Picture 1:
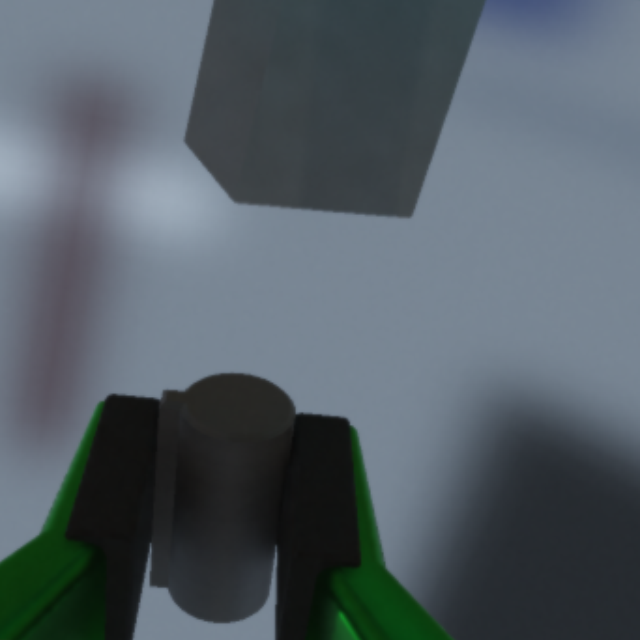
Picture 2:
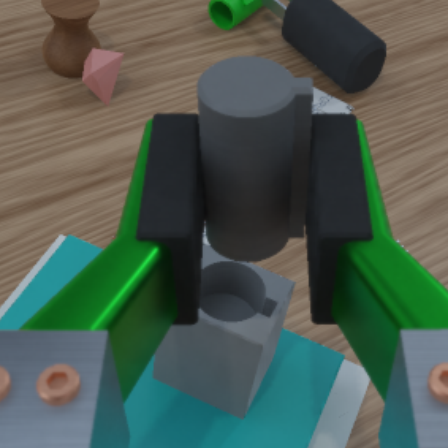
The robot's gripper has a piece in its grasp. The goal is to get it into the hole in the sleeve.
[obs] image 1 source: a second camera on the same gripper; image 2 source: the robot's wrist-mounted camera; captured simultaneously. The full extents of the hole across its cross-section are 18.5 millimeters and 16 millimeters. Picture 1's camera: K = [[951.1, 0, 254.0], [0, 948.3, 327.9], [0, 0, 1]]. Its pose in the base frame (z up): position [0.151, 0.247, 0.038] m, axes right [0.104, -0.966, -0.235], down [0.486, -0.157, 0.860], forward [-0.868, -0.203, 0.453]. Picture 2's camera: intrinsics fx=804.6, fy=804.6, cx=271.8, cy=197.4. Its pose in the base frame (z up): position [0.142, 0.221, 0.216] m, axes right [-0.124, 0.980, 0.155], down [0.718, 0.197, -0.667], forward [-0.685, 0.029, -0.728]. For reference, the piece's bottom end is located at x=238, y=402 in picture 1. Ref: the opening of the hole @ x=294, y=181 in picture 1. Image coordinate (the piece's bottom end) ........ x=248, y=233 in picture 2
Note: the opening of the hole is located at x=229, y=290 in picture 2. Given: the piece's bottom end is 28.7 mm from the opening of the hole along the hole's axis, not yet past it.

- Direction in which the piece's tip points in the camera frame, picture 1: [0.10, -0.86, -0.51]
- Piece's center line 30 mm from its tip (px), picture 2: x=247, y=102
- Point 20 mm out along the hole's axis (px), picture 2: x=241, y=231
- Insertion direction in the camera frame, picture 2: [-0.16, 0.67, 0.73]
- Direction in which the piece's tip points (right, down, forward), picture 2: [-0.02, 0.71, 0.70]
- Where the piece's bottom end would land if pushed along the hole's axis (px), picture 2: x=229, y=320
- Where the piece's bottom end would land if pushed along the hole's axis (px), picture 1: x=293, y=201
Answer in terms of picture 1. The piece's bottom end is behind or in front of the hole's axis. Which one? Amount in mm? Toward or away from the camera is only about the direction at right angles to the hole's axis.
In front, 7.6 mm
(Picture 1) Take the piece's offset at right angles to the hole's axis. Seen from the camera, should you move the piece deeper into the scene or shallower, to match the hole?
Deeper
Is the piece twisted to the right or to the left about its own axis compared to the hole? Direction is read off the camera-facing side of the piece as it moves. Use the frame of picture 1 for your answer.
Left
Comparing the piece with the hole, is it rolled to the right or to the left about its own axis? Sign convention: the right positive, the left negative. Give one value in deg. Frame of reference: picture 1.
-23
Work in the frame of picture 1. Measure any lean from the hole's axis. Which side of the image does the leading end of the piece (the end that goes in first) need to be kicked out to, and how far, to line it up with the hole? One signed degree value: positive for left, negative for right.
-8°
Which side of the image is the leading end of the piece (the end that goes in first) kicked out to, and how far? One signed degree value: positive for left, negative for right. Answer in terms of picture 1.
8°
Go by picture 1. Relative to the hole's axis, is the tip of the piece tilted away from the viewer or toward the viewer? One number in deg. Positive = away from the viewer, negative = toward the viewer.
-4
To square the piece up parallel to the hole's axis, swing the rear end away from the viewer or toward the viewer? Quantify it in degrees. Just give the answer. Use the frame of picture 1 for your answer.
Toward, 4°
